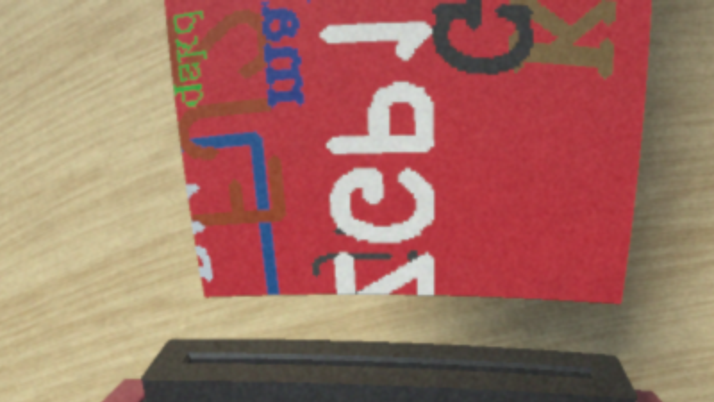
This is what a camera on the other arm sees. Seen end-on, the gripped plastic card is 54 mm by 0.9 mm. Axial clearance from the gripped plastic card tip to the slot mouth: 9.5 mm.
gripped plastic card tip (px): (407, 294)
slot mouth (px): (388, 362)
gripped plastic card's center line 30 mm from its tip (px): (402, 52)
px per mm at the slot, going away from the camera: 3.6
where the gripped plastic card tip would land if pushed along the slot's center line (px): (405, 360)

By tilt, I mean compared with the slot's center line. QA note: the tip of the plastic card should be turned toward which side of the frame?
Left

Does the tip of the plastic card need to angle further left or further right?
Further left

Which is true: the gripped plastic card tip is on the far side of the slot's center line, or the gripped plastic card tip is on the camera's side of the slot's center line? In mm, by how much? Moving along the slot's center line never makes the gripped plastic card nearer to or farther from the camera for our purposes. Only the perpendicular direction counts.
far side, 0.5 mm

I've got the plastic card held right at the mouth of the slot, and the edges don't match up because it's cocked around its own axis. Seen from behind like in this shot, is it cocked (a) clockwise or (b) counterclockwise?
a

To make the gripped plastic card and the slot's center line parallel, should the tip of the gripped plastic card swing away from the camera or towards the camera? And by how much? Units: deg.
towards, 1°
